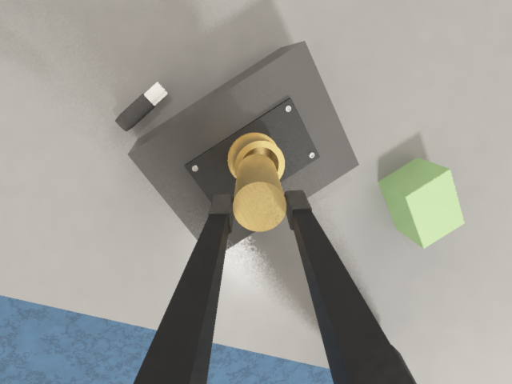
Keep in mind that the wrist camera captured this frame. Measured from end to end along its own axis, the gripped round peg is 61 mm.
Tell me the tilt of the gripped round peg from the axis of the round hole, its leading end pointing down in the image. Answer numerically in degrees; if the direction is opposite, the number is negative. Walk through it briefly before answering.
Leading end at (256, 173)
50 mm back along its center line: (259, 199)
If it were straight, that would be at (278, 200)
The difference has a component of 1.6 px up in the image
At about 1.76 px/mm, that's 1.6 / 1.76 = 0.9 mm
Its back end leans asin(0.9 / 50) = 1° that way, so its leading end points down in the image
=> 1
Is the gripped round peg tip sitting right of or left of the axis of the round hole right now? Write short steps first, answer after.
Leading end at (256, 173), round hole at (260, 166)
Gap along the axis ≈ 5.1 mm
Pushed straight in, it lands at (255, 170)
Its miss has a component of 5.0 px left
Scale that way ≈ 1.41 px/mm
Offset = 5.0 / 1.41 = 3.5 mm
=> Left
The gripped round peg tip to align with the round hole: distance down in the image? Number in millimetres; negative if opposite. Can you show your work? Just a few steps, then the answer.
Leading end at (256, 173), round hole at (260, 166)
Gap along the axis ≈ 5.1 mm
Pushed straight in, it lands at (255, 170)
Its miss has a component of 4.3 px down in the image
Scale that way ≈ 1.39 px/mm
Offset = 4.3 / 1.39 = 3.1 mm
=> -3.1
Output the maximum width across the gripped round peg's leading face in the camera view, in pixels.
39 px
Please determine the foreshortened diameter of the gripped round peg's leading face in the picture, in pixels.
37 px
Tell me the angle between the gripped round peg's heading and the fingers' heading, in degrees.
1 degree
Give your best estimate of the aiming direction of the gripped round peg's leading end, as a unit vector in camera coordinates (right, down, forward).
[-0.02, -0.34, 0.94]
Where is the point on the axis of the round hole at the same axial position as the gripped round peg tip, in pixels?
(262, 168)
